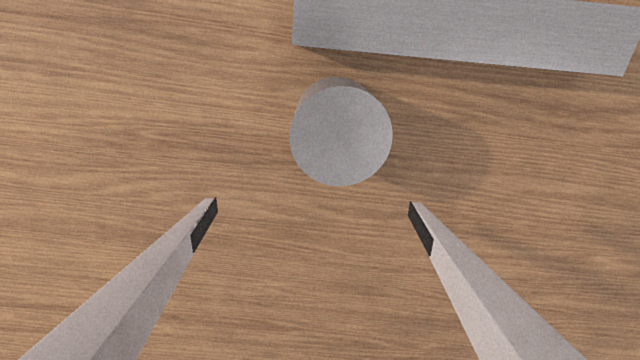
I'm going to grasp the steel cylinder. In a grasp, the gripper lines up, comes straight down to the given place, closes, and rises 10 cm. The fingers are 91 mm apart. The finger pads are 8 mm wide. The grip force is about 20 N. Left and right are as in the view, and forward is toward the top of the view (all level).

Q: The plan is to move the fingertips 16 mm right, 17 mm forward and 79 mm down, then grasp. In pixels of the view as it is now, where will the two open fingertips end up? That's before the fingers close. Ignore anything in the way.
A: (271, 129) and (404, 132)

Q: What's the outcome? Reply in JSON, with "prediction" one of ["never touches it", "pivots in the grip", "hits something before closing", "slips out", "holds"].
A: {"prediction": "holds"}

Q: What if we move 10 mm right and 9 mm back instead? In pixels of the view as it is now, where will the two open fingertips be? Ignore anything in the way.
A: (240, 221) and (426, 224)

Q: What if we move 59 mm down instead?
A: (243, 162) and (384, 165)

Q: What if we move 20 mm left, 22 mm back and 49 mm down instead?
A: (212, 199) and (354, 201)

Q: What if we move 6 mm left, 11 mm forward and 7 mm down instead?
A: (205, 176) and (394, 180)
